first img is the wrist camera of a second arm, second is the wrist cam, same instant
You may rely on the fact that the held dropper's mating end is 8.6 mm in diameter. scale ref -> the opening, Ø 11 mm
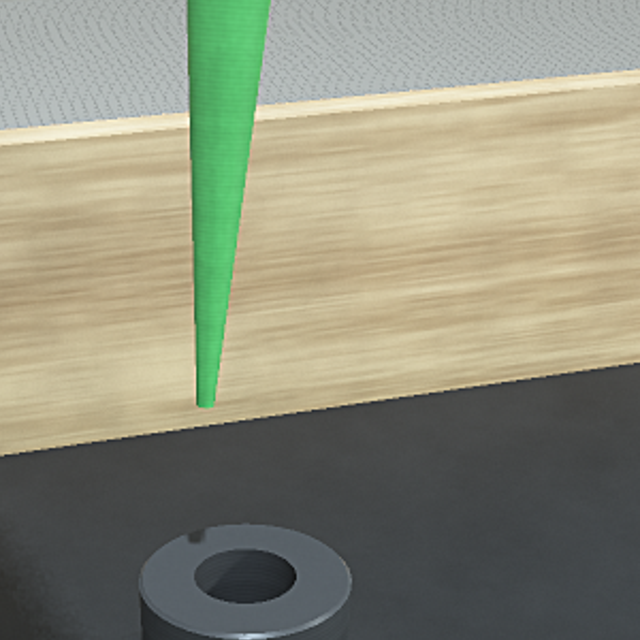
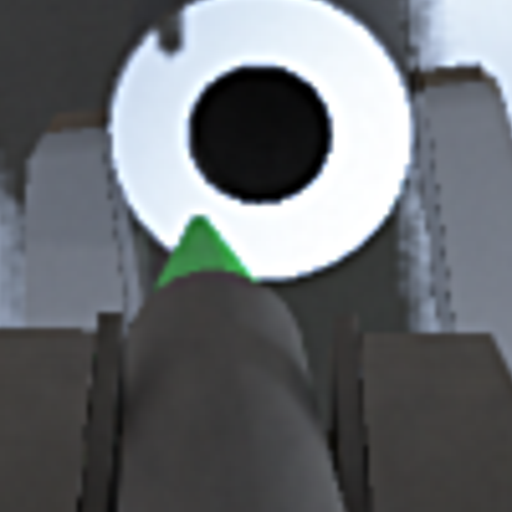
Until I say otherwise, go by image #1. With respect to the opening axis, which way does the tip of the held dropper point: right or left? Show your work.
Tip at [205, 405]
30 mm back along its center line: [224, 78]
If it were straight, that would be at [198, 83]
The difference has a component of 25.0 px right
At about 11.5 px/mm, that's 25.0 / 11.5 = 2.2 mm
Its tail end leans asin(2.2 / 30) = 4° that way, so its tip points left
Answer: Left
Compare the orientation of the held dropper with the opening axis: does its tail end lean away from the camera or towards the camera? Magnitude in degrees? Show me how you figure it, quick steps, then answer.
If it were straight, the held dropper would be seen about 65° from end-on
It's seen about 73° from end-on
Its tail end leans 73 - 65 = 8° away from the camera, so its tip points towards the camera
Answer: Away, 8 degrees
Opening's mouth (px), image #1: [245, 575]
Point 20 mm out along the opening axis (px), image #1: [244, 404]
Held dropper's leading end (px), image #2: [199, 226]
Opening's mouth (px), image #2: [260, 135]
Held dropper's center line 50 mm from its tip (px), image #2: [214, 372]
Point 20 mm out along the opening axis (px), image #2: [255, 211]
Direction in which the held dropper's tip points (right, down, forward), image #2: [-0.06, -0.13, 0.99]
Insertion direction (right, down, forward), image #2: [-0.01, -0.27, 0.96]
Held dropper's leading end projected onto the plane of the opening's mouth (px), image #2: [209, 148]
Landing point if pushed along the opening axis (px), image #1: [209, 578]
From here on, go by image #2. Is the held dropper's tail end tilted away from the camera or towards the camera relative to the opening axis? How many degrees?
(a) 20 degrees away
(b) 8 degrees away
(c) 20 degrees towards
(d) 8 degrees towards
d
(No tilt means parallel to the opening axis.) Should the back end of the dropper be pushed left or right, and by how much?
Left, 2°
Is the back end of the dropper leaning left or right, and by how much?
Right, 2°
